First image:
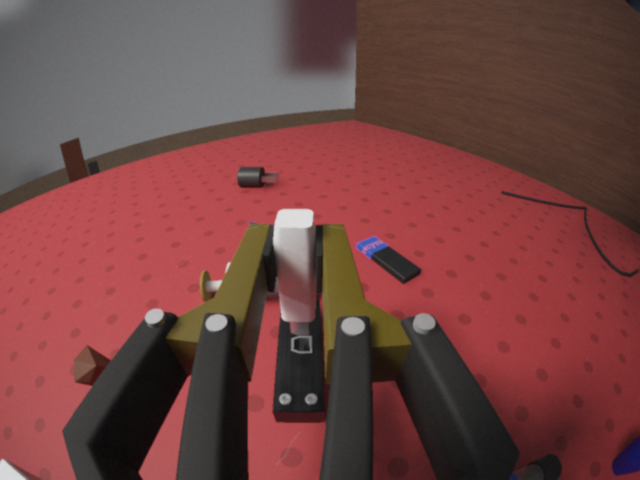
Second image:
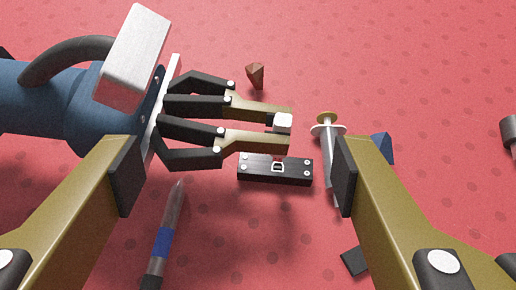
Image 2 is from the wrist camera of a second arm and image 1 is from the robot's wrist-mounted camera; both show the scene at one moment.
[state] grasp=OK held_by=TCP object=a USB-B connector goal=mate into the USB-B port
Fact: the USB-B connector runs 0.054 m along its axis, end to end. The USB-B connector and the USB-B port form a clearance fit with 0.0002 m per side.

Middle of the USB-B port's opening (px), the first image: [301, 344]
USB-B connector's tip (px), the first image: [300, 328]
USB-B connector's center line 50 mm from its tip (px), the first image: [294, 228]
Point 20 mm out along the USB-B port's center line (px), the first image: [299, 317]
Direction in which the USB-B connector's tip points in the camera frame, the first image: [0.00, 0.85, 0.53]
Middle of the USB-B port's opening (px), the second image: [277, 166]
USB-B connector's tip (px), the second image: [277, 158]
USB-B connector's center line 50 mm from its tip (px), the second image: [282, 122]
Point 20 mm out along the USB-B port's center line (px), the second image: [279, 154]
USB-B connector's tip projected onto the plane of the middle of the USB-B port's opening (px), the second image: [276, 166]
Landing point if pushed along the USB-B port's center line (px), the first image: [301, 346]

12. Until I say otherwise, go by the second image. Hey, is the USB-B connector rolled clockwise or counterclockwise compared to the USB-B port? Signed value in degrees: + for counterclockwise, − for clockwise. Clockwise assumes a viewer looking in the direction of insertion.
-3

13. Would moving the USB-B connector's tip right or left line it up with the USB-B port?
Right

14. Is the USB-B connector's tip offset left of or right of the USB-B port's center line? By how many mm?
Left, 1.3 mm

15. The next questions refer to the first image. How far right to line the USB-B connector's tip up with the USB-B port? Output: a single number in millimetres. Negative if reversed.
+0.2
